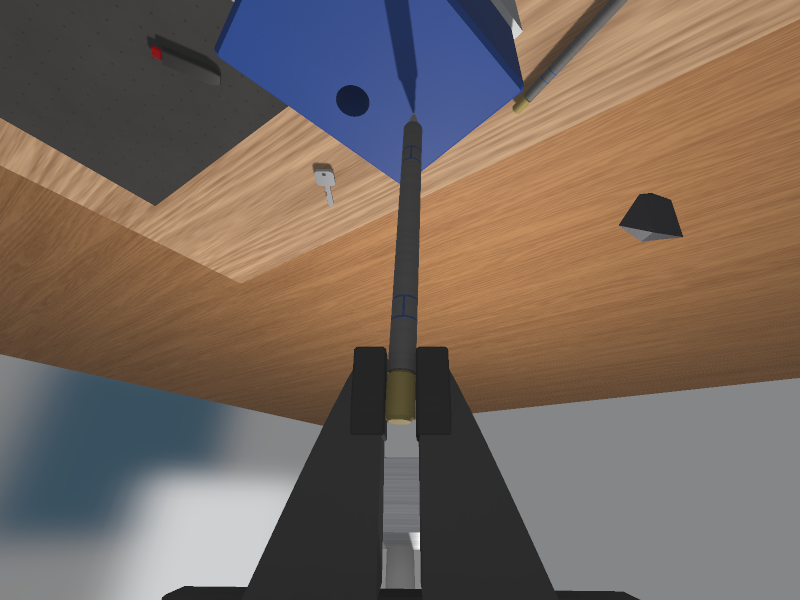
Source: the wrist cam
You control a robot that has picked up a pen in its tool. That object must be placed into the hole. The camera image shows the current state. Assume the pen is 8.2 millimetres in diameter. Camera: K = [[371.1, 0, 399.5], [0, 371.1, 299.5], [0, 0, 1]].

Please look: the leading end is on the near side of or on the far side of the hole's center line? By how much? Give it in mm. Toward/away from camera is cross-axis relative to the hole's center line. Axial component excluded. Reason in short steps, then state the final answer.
Leading end at (413, 113), hole at (352, 101)
Gap along the axis ≈ 0.2 mm
Pushed straight in, it lands at (413, 113)
Its miss has a component of 5.0 px to the far side
Scale that way ≈ 2.06 px/mm
Offset = 5.0 / 2.06 = 2.4 mm
Answer: far side, 2.4 mm

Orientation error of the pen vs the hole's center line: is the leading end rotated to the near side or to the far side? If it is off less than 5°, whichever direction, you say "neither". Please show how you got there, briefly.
If it were straight, the pen would be seen about 35° from end-on
It's seen about 33° from end-on
Its back end leans 35 - 33 = 2° to the near side, so its leading end points to the far side
Answer: neither

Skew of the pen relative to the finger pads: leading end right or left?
right

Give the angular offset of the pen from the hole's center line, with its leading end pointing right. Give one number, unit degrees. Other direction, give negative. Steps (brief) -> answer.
Leading end at (413, 113)
50 mm back along its center line: (410, 192)
If it were straight, that would be at (412, 195)
The difference has a component of 3.3 px left
At about 2.56 px/mm, that's 3.3 / 2.56 = 1.3 mm
Its back end leans asin(1.3 / 50) = 1° that way, so its leading end points right
Answer: 1

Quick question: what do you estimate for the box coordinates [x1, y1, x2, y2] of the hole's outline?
[335, 85, 369, 116]

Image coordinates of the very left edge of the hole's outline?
(335, 99)

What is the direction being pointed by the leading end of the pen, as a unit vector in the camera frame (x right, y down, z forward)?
[0.05, -0.86, 0.51]

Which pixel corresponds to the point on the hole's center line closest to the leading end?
(352, 101)
